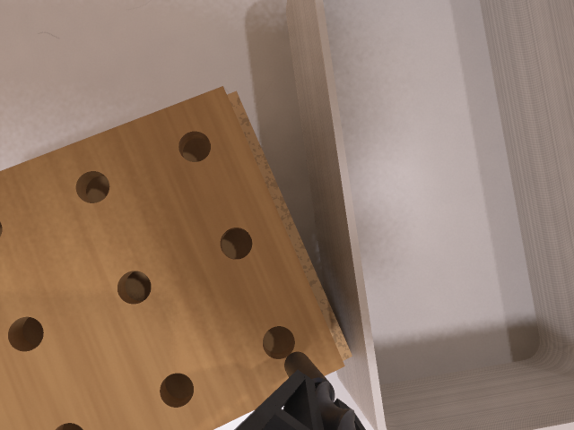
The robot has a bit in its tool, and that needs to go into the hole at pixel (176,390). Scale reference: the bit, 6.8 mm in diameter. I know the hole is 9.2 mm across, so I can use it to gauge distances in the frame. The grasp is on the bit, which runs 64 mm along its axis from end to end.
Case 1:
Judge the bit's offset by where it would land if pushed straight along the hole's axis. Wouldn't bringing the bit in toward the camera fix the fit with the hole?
No

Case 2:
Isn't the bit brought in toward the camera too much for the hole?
Yes

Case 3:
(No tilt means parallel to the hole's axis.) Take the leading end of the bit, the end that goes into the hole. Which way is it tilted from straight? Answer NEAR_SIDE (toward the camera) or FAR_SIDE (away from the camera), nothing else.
FAR_SIDE

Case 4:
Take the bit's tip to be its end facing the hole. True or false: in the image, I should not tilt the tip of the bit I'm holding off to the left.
True

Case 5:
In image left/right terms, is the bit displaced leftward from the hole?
No

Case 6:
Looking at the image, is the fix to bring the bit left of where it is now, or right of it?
The fix is to bring it left.

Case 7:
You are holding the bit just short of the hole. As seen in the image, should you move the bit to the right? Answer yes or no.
No
